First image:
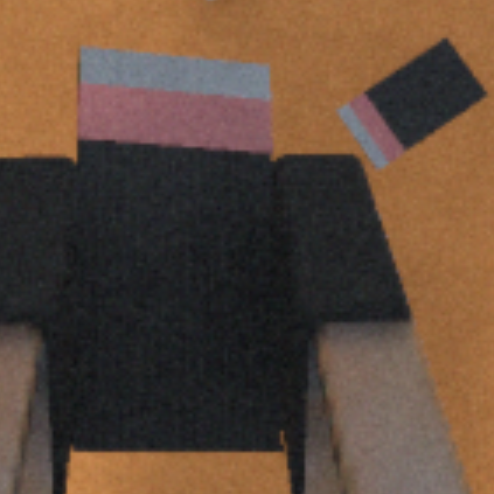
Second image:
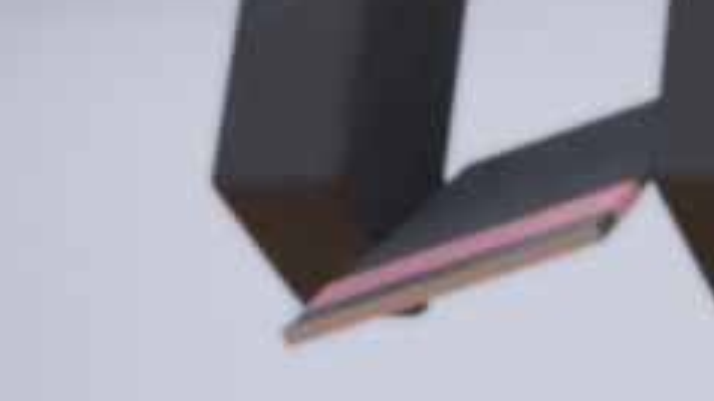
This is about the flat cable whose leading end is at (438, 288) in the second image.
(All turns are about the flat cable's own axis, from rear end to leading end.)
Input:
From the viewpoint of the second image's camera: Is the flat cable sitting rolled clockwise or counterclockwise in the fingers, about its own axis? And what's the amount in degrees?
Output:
counterclockwise, 18°

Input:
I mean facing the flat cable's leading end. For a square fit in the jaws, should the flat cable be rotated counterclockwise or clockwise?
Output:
clockwise

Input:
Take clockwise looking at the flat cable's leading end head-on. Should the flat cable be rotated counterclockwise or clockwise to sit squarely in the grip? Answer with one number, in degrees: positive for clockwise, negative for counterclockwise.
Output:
+18
